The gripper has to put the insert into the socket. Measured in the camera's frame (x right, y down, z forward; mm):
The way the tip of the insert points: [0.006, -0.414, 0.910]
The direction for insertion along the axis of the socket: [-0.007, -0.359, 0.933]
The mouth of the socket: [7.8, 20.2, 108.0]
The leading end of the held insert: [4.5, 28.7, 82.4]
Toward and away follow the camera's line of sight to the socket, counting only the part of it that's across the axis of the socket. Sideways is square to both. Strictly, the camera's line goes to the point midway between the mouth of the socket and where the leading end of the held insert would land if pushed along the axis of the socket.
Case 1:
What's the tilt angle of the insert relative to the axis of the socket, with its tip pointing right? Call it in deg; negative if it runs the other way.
1.2

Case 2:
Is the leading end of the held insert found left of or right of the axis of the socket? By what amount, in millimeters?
3.3 mm left

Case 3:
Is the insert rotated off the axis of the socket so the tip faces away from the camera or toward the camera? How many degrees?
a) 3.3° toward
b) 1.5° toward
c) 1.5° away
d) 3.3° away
a

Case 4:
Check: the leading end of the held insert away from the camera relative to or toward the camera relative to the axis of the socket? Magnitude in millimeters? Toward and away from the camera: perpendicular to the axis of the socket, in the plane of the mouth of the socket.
1.6 mm toward
